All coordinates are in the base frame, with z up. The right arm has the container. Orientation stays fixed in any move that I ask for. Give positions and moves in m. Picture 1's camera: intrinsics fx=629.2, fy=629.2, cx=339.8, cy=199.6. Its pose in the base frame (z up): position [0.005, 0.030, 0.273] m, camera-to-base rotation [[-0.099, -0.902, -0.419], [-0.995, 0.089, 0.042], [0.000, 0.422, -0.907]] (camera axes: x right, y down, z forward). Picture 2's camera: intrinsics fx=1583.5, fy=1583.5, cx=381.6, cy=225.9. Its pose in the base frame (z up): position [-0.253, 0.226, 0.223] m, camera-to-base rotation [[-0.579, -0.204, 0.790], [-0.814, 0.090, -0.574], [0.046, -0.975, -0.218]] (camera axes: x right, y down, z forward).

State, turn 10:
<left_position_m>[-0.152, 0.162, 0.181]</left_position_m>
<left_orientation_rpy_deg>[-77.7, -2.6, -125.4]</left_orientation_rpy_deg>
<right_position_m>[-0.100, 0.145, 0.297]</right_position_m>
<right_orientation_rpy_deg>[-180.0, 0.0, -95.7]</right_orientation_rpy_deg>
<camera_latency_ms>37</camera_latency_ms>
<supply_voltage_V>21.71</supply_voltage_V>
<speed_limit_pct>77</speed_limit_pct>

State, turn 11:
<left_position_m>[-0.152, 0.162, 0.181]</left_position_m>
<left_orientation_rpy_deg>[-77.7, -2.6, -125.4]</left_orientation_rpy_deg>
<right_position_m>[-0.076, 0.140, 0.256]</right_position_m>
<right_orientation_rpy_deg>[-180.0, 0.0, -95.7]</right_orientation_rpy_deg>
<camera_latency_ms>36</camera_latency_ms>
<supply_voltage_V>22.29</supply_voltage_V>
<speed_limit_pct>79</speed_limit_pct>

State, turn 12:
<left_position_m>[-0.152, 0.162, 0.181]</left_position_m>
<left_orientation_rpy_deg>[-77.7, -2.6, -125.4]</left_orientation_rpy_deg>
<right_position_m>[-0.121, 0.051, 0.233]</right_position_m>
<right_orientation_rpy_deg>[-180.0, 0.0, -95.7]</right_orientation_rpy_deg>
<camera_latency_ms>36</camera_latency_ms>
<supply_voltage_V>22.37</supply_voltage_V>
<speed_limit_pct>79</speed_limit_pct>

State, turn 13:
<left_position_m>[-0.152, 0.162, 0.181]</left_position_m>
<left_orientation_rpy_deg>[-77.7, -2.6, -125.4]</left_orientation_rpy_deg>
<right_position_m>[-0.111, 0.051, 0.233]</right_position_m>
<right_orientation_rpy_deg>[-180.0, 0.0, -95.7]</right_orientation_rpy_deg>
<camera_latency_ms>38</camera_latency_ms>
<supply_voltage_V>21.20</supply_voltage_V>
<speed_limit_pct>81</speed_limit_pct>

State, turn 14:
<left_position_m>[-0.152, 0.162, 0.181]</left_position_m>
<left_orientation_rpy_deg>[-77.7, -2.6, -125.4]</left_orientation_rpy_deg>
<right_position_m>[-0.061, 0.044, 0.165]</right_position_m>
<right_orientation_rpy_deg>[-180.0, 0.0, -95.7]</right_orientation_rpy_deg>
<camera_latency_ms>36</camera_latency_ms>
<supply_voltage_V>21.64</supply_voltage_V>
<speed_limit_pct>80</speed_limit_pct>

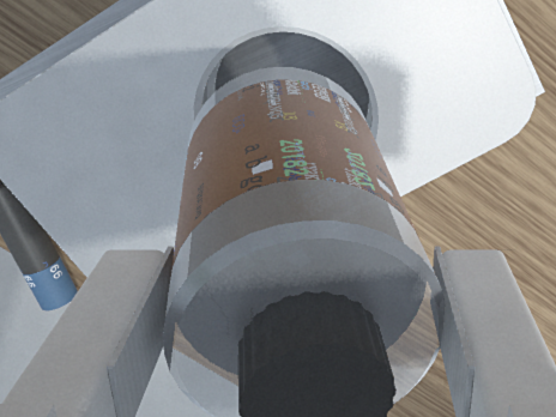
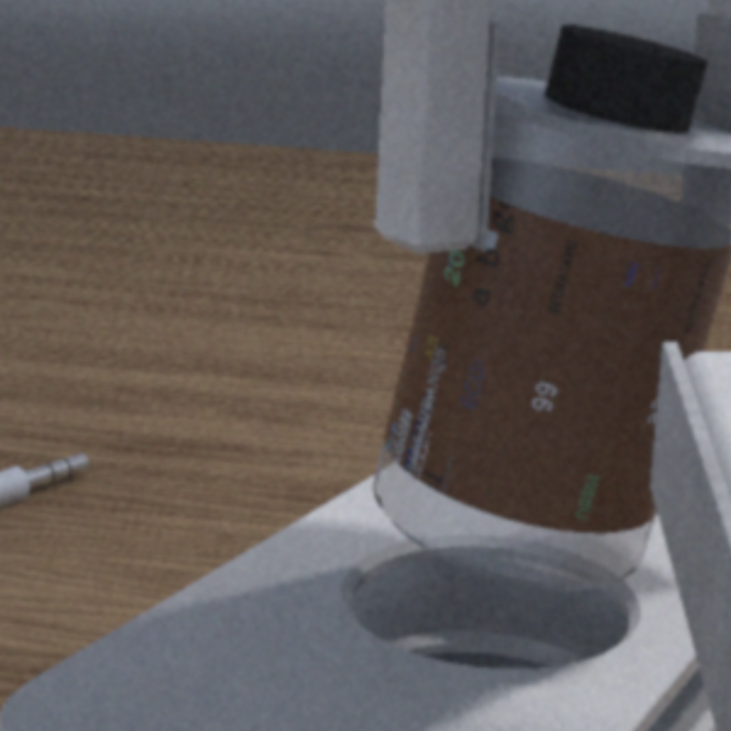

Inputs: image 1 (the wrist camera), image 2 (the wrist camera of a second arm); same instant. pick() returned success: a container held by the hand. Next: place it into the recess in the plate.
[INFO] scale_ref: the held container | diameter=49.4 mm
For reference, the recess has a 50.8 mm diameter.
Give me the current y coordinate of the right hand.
0.044
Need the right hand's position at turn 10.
[-0.100, 0.145, 0.297]
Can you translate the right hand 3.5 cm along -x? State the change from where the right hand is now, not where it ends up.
[-0.035, 0.000, 0.000]
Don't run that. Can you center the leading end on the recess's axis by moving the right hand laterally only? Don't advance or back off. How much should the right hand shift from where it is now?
[0.004, -0.001, 0.000]
